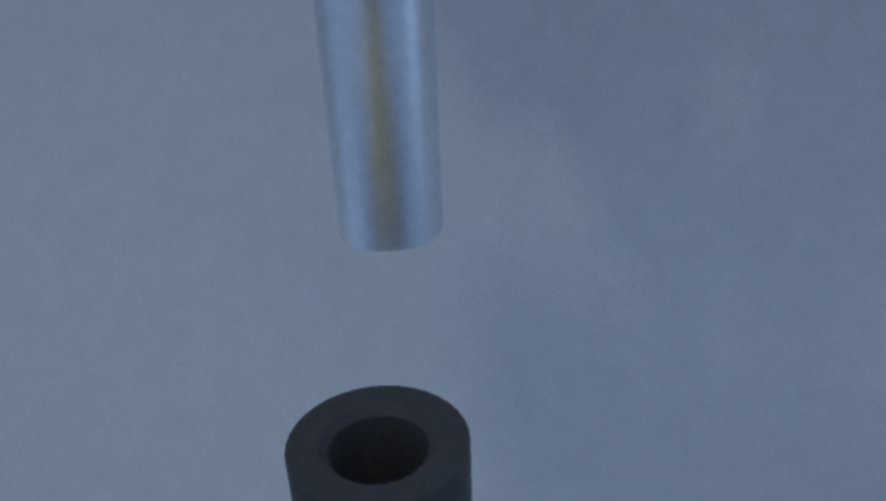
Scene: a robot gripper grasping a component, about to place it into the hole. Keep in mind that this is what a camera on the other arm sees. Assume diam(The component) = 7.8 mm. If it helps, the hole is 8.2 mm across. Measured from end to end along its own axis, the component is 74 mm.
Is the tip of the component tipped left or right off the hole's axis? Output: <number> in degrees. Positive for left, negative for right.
0
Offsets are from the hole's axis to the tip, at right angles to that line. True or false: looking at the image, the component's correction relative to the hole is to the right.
False
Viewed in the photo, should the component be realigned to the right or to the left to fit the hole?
Left
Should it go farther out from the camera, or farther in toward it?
Farther in toward the camera, 4 mm.
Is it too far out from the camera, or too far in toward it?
Too far out from the camera, 4 mm.
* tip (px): (391, 226)
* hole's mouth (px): (378, 441)
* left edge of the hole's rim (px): (326, 447)
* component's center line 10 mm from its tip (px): (381, 96)
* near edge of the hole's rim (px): (380, 477)
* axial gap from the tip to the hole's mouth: 17 mm
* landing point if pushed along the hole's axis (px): (404, 405)
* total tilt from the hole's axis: 0 deg
